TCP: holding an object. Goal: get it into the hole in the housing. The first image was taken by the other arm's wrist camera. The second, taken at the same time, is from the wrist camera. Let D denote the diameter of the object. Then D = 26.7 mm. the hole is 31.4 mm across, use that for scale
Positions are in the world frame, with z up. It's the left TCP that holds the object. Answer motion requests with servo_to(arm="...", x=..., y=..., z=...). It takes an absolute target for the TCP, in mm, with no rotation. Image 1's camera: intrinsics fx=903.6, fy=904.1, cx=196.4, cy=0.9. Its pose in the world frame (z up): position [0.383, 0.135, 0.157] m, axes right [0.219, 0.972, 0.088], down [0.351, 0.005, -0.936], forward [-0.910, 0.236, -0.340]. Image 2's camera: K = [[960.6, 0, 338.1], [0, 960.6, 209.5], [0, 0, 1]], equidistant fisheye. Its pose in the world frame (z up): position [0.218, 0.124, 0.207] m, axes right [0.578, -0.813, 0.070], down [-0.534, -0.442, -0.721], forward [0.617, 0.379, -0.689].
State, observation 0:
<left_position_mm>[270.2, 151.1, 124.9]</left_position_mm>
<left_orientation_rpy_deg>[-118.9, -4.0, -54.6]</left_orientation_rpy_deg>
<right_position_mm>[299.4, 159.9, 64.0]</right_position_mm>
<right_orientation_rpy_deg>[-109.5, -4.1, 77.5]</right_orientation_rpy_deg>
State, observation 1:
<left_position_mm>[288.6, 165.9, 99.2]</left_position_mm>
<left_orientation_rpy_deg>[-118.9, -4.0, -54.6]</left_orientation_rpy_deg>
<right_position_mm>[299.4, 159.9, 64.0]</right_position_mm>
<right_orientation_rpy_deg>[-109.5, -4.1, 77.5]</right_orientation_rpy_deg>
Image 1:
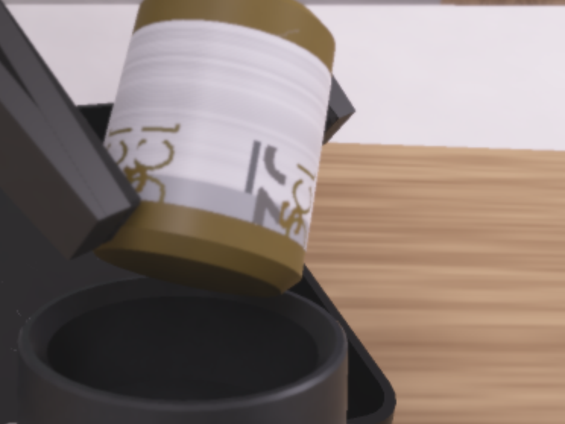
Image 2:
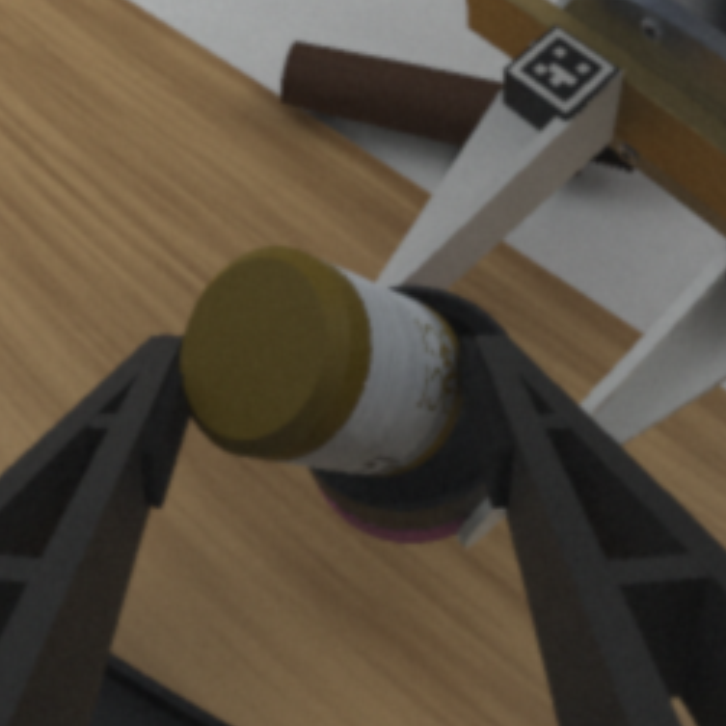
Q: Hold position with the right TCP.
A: servo_to(arm="right", x=299.4, y=159.9, z=64.0)
